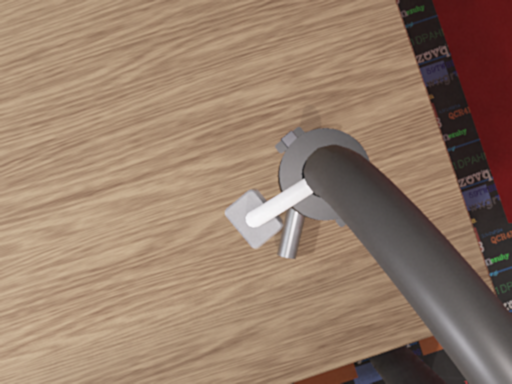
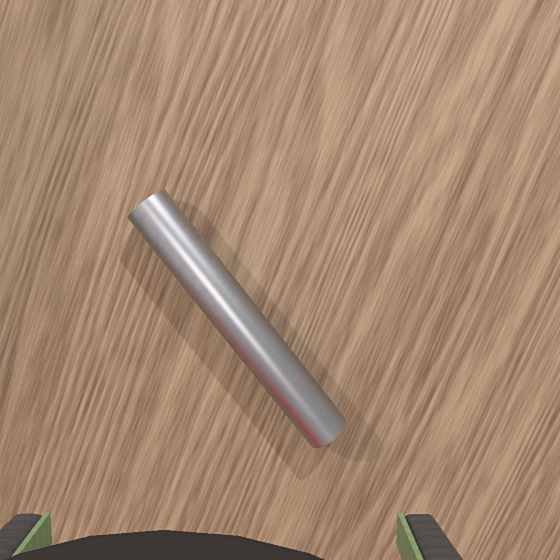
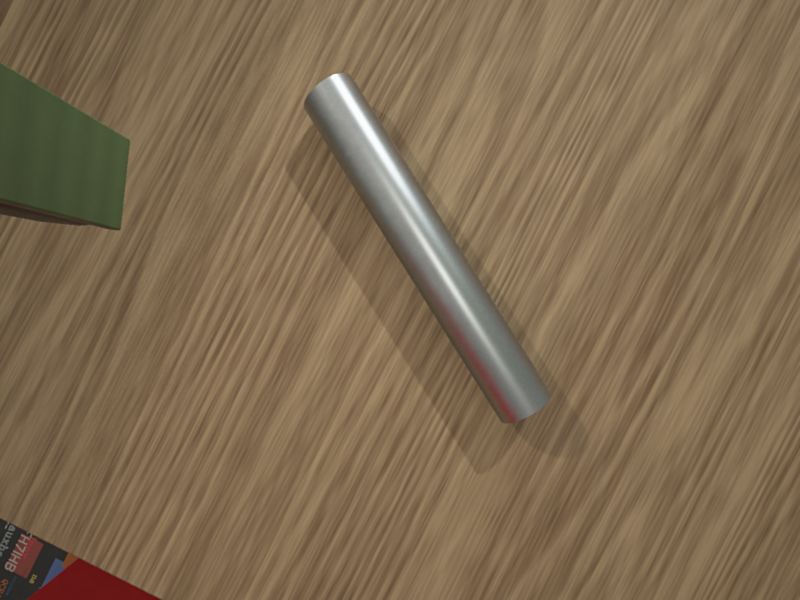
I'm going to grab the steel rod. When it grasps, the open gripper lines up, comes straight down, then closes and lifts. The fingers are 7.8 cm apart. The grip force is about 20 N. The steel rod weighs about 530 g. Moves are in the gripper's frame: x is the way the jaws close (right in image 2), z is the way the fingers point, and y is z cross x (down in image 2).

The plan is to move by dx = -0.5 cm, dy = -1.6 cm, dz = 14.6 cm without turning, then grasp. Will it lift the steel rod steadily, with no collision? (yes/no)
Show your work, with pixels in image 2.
Open fingertips: (165, 321) and (316, 322)
Their height above the table: 1.4 cm
Way in: clear.
The fingers overlap it by 0.9 cm from their tips.
They meet a corner or a slope.
That's too steep for friction to hold.
Answer: no

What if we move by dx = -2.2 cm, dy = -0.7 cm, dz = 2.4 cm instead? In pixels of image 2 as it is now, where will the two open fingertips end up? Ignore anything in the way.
(8, 449) and (296, 449)

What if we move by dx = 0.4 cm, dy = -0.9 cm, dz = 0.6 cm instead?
(76, 477) and (406, 477)

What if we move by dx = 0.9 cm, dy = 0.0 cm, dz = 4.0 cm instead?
(140, 445) and (394, 446)

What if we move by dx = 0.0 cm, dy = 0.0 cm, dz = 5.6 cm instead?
(125, 423) and (355, 423)

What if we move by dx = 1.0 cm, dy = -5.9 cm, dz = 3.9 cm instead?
(135, 252) and (404, 255)
